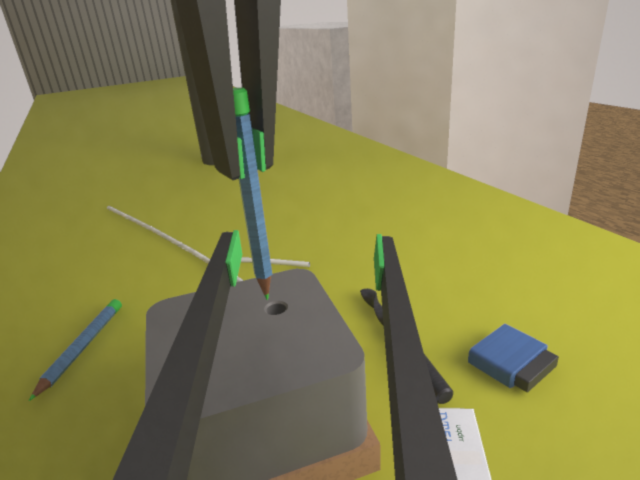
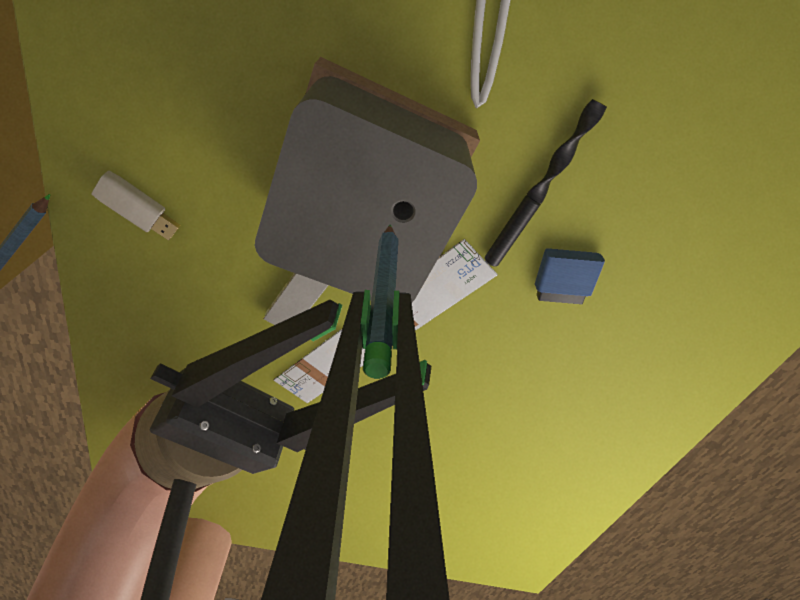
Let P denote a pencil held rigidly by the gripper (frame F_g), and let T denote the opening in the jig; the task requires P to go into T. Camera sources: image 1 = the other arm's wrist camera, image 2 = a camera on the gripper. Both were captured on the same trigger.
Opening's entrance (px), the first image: (276, 307)
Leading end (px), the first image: (267, 299)
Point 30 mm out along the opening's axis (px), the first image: (268, 252)
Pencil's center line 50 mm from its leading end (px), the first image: (251, 197)
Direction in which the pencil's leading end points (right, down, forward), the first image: [0.07, 0.88, 0.46]
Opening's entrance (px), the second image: (403, 211)
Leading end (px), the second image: (390, 225)
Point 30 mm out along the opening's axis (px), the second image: (401, 244)
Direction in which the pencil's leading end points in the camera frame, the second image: [0.03, -0.59, 0.81]
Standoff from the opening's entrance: 8.9 mm
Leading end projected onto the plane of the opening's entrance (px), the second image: (390, 216)
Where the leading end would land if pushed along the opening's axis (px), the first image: (269, 315)
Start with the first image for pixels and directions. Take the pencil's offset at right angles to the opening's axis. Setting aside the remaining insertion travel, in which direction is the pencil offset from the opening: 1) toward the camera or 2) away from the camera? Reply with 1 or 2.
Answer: 1
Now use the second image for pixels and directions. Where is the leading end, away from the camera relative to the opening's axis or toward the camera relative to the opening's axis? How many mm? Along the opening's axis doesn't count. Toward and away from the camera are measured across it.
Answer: Away, 2.8 mm
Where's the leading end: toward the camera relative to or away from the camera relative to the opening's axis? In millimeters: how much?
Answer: Away, 2.8 mm
